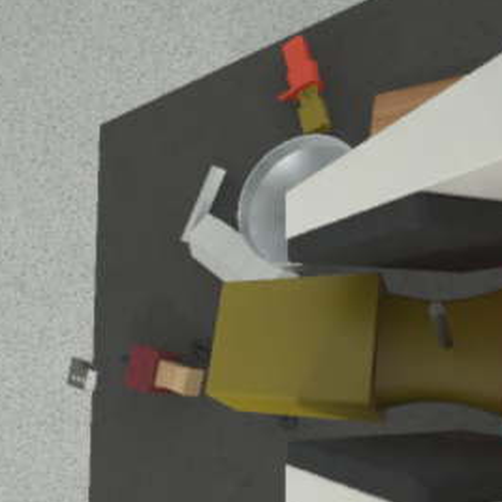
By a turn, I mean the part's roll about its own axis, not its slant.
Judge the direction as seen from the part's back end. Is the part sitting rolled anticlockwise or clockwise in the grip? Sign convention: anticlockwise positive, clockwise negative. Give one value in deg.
-18

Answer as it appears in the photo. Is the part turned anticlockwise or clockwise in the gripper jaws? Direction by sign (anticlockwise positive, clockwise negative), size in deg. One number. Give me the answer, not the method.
-18

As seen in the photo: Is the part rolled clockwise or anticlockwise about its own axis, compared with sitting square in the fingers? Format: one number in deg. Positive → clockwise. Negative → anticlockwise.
18

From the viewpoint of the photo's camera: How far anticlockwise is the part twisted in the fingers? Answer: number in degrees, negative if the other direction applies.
-18
